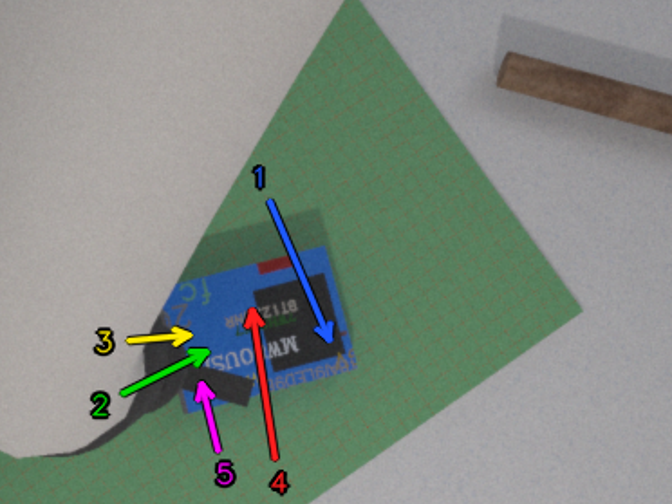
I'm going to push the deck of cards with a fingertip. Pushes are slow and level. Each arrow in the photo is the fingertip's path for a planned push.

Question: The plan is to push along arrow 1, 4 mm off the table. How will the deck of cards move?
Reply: It slides, and turns clockwise by about 50° (seen from above).
